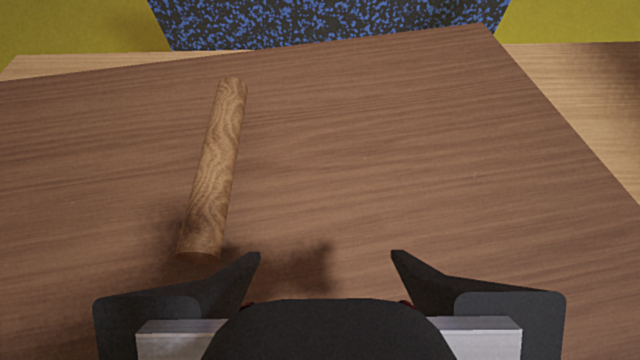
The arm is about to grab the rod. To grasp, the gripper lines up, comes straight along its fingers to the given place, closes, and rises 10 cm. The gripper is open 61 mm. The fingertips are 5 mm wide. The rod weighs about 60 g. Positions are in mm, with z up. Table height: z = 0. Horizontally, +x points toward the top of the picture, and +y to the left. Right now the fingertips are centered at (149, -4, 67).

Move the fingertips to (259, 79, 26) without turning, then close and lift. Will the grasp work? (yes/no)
no
